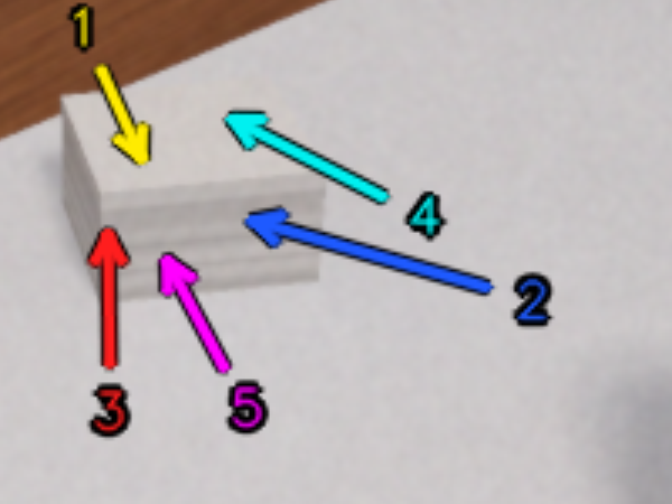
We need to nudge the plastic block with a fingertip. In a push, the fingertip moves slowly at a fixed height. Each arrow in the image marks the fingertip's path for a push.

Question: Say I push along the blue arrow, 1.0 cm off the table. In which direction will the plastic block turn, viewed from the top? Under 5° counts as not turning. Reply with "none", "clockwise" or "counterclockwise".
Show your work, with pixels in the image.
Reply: The push goes from (486, 287) to (252, 220).
In the image, it goes mostly left.
The center of mass is at (186, 186). Projected to the push's height, it's at (186, 200).
The push's line passes through the center of mass.
Pushing left, through the center of mass, slides it with almost no turn.
Answer: none
